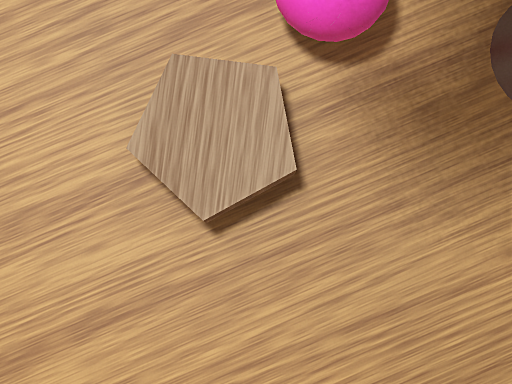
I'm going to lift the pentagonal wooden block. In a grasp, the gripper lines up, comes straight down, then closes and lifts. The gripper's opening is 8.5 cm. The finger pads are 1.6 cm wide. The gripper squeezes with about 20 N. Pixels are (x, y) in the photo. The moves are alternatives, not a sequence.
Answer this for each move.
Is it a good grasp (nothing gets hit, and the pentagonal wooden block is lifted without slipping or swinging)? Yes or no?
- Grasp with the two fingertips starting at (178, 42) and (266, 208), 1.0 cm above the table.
Yes
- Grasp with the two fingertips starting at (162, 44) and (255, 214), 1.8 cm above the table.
Yes
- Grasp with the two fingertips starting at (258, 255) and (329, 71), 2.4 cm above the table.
No
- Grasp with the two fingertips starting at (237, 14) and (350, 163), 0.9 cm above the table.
No
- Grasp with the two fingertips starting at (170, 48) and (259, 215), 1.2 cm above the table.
Yes
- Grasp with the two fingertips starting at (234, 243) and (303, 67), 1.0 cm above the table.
No
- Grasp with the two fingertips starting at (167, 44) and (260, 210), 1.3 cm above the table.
Yes
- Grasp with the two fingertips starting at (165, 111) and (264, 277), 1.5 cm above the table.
No
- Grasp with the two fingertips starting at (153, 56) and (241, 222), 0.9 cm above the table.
Yes
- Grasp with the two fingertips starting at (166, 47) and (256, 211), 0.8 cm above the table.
Yes
